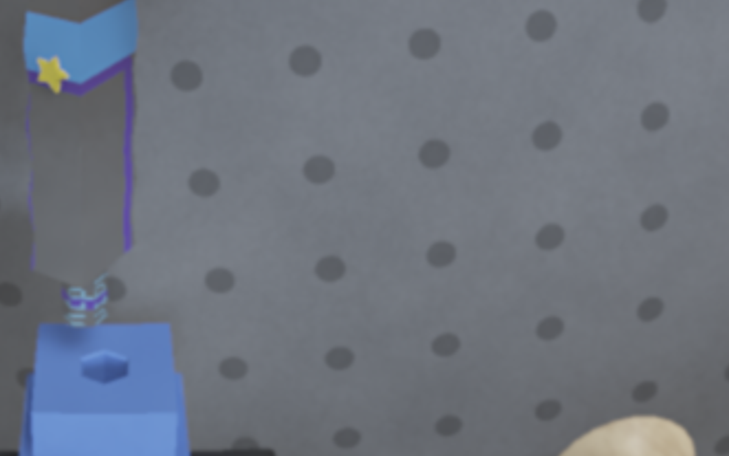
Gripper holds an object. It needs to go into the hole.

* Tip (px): [84, 316]
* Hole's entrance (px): [104, 366]
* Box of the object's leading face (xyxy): [63, 304, 106, 327]
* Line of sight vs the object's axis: 53°
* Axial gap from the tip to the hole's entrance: 5.7 mm
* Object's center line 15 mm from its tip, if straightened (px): [83, 167]
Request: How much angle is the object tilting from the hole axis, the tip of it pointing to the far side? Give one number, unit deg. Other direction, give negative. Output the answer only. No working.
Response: 0
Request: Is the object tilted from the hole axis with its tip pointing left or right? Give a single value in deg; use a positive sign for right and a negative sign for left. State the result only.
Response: 0
